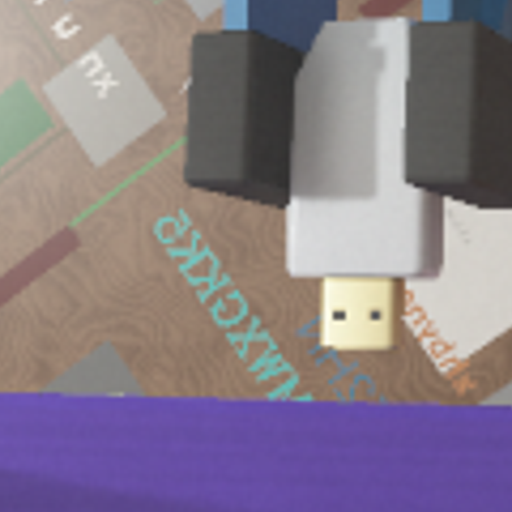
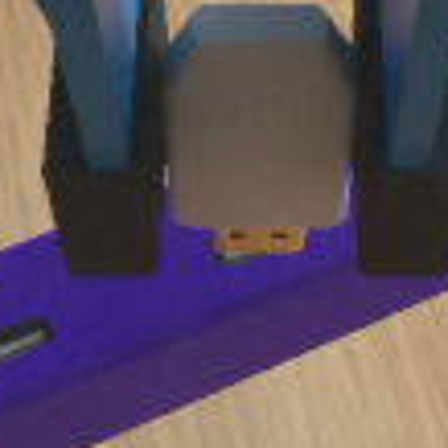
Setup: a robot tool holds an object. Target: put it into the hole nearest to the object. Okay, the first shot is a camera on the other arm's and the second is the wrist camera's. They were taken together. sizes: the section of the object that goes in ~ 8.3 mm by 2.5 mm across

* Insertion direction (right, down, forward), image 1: [-0.03, 1.00, 0.03]
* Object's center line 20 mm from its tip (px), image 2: (259, 115)
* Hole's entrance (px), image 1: (347, 402)
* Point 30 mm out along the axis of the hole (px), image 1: (357, 85)
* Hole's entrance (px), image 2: (258, 240)
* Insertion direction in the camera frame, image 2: [-0.01, 0.55, 0.83]
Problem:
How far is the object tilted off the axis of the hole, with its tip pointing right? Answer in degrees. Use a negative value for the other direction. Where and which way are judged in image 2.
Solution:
0
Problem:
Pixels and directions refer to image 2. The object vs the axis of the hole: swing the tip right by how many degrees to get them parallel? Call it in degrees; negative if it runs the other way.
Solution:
0
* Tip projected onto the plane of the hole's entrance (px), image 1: (360, 402)
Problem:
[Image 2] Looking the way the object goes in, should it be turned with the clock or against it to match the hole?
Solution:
Against it
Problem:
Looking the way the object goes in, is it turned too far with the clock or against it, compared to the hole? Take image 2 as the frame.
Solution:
With it
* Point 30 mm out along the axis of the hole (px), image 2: (260, 46)
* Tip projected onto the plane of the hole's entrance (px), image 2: (257, 268)
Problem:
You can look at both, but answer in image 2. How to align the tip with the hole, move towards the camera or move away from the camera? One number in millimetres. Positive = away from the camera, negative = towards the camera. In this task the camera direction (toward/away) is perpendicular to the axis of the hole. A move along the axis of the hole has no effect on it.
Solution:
+2.9
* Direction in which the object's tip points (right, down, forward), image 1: [-0.03, 1.00, 0.03]
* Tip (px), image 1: (361, 350)
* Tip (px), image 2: (258, 241)
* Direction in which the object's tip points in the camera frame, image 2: [-0.01, 0.55, 0.83]
